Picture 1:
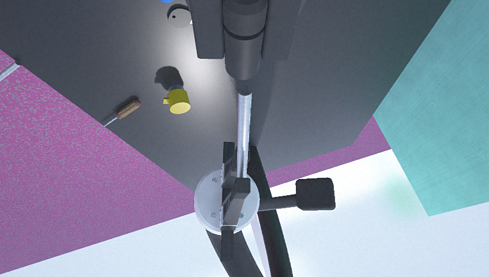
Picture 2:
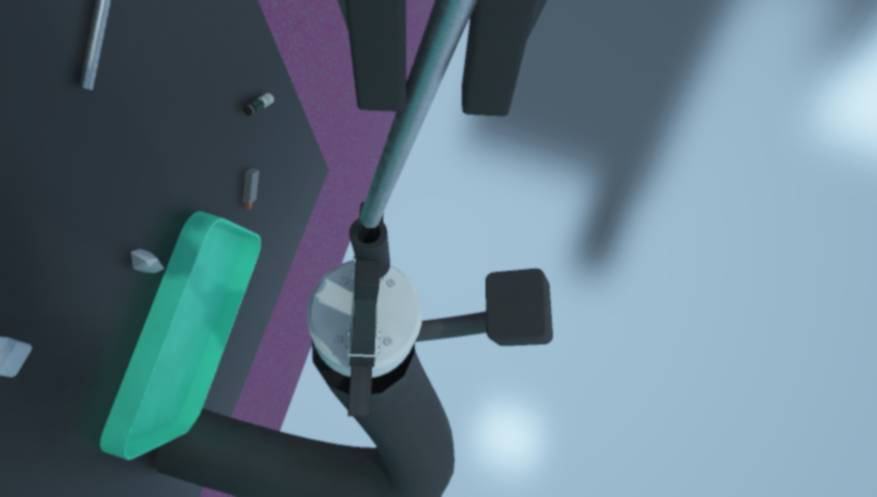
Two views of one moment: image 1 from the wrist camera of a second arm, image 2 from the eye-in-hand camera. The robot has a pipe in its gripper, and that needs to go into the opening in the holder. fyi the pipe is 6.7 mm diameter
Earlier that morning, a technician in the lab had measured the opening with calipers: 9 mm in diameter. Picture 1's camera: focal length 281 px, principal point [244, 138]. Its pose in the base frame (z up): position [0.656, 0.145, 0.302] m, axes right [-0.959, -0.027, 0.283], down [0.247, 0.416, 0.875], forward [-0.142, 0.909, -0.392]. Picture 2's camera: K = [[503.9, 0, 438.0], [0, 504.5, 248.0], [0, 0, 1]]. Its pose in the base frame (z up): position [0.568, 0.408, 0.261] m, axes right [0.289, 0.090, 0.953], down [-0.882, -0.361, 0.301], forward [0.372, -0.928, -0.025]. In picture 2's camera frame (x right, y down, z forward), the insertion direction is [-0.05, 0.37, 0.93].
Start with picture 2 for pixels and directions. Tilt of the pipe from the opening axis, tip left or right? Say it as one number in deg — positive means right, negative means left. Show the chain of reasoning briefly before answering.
Tip at [369, 218]
50 mm back along its center line: [402, 136]
If it were straight, that would be at [354, 129]
The difference has a component of 45.5 px right
At about 4.15 px/mm, that's 45.5 / 4.15 = 11.0 mm
Its tail end leans asin(11.0 / 50) = 13° that way, so its tip points left
=> -13
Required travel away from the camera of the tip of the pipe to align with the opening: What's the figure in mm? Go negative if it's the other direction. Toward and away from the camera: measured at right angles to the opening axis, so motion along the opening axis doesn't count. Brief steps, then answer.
Picture 2: tip at [369, 218], opening at [368, 232]
Picture 1: tip at [244, 90], opening at [242, 66]
Let g be the gap along the axis, d the offset away from picture 2's camera, and s the offset to the right in picture 2
s ≈ 1.4 mm
In picture 2 it looks 4.4 mm out along the axis: 0.41 g + 0.91 d - 0.01 s = 4.4
In picture 1 it looks 10.7 mm out along the axis: 0.6 g - 0.14 d + 0.79 s = 10.7
Solving: g = 15.5 mm, d = -2.1 mm
=> 2.1
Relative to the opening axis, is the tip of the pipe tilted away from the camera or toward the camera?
Away
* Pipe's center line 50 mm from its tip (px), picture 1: [242, 150]
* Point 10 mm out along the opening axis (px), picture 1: [241, 80]
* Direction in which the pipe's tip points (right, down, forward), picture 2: [-0.28, 0.35, 0.90]
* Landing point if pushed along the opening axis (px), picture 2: [372, 237]
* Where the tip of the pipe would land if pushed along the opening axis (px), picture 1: [246, 70]
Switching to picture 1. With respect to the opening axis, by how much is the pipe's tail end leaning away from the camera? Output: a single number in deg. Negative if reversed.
-13
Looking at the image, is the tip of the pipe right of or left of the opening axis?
Right
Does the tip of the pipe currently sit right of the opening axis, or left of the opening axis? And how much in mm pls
Right, 1.9 mm
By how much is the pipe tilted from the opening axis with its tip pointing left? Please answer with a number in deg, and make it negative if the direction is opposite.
1
